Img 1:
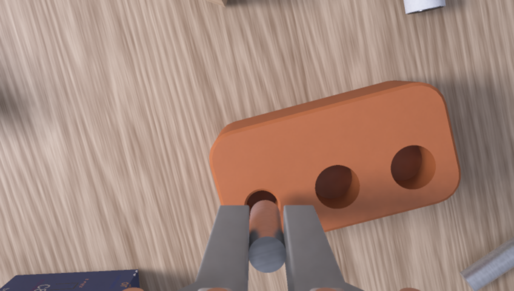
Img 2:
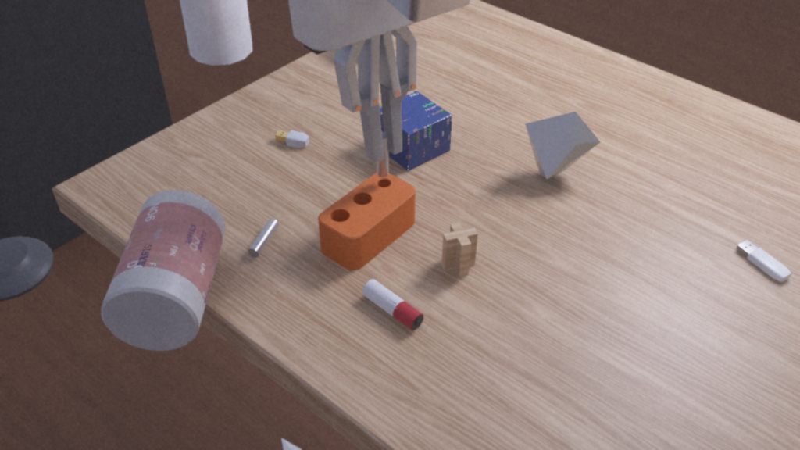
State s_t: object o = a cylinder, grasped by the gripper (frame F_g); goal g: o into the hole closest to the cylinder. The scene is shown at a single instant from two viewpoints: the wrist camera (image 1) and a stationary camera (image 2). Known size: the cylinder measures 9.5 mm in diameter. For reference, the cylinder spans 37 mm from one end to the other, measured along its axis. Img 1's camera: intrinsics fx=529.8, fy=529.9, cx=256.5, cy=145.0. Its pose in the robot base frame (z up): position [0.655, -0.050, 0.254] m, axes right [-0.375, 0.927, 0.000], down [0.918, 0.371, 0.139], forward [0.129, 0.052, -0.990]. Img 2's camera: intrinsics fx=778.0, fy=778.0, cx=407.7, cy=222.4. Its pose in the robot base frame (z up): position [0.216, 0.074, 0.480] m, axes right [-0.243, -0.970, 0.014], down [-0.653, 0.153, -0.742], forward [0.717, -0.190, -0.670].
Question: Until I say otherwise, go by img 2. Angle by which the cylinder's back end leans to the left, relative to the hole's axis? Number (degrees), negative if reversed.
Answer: 0
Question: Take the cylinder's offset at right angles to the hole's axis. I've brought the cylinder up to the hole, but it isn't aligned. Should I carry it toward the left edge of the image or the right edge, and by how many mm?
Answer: The right edge, 0.7 mm
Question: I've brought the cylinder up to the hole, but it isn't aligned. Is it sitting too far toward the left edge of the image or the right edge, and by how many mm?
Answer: The left edge, 0.7 mm
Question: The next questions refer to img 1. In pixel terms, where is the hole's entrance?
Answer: [262, 206]
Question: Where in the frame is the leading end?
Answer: [265, 214]
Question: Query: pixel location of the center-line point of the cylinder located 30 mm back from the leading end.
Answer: [266, 245]
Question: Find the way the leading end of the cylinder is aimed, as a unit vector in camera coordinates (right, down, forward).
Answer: [0.00, -0.14, 0.99]
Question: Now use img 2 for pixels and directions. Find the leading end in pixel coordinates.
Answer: [382, 173]
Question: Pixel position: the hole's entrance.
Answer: [383, 182]
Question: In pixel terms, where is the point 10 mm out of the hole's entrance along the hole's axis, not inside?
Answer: [383, 173]
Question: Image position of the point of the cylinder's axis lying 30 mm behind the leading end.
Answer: [382, 143]
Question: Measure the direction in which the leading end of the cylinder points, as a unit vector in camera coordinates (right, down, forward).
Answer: [-0.01, 0.74, 0.67]
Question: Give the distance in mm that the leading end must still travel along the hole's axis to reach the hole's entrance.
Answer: 9.9 mm
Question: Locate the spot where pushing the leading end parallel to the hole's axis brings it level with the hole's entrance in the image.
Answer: [382, 183]
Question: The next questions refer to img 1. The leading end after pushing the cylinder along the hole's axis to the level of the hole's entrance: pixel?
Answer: [264, 206]
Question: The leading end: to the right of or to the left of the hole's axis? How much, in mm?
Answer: right, 0.8 mm
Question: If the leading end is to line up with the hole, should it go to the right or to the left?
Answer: left
